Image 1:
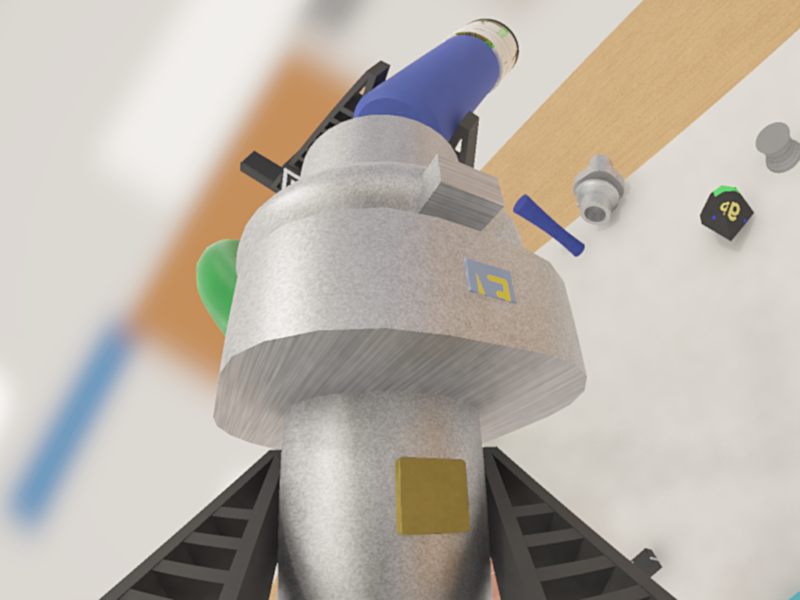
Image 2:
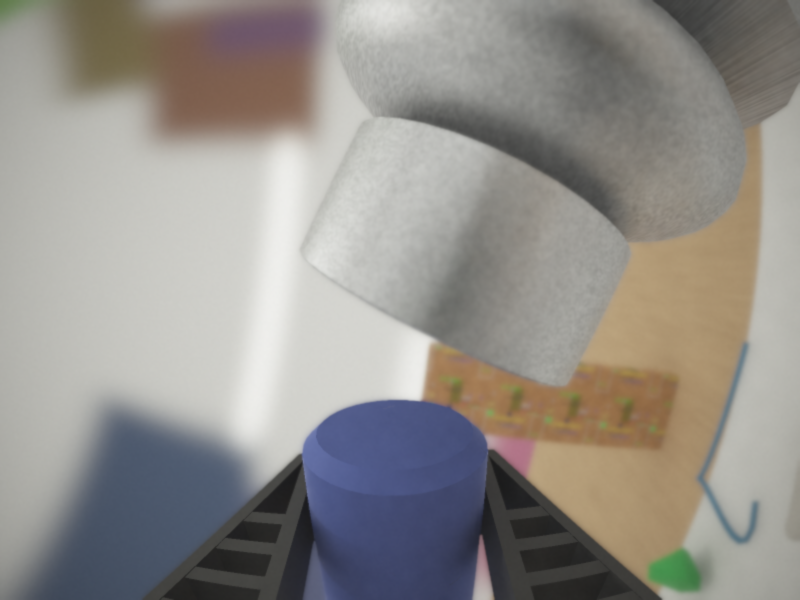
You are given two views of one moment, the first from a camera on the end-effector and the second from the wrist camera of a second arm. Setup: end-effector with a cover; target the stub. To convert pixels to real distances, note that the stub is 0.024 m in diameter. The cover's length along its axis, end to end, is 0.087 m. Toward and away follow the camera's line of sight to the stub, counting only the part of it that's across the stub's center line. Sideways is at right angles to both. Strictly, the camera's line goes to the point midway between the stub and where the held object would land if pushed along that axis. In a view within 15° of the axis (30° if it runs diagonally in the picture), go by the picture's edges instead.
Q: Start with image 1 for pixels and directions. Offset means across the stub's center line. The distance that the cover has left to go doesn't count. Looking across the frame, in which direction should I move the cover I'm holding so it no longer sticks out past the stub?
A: To the left.
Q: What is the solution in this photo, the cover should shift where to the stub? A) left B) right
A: A
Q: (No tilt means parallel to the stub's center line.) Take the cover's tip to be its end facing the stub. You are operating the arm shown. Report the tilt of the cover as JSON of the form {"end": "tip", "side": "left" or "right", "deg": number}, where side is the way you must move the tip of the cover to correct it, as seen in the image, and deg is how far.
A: {"end": "tip", "side": "right", "deg": 25.6}
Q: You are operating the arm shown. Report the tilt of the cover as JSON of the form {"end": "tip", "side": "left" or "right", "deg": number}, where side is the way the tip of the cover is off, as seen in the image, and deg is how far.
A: {"end": "tip", "side": "left", "deg": 25.6}
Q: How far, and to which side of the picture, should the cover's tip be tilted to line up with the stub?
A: 25.6° to the right
